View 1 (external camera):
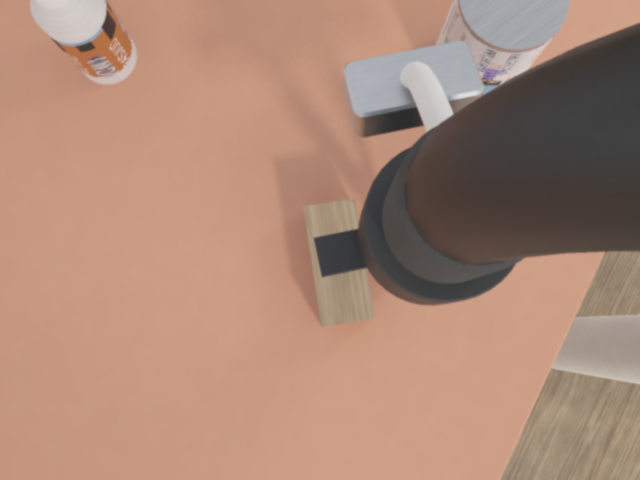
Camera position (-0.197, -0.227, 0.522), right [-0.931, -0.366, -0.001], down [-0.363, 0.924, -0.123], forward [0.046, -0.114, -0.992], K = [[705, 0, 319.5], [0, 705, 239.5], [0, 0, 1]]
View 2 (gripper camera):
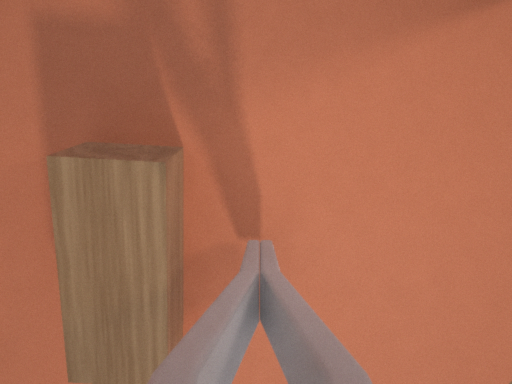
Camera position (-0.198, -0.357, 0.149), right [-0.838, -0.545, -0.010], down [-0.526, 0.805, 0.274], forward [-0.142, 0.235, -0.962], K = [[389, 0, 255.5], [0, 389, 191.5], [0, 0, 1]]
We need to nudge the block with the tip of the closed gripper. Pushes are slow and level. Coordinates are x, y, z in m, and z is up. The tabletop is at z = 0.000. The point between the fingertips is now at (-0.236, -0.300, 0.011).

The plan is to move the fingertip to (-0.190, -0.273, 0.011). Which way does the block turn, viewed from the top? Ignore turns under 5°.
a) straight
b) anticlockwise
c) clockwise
a
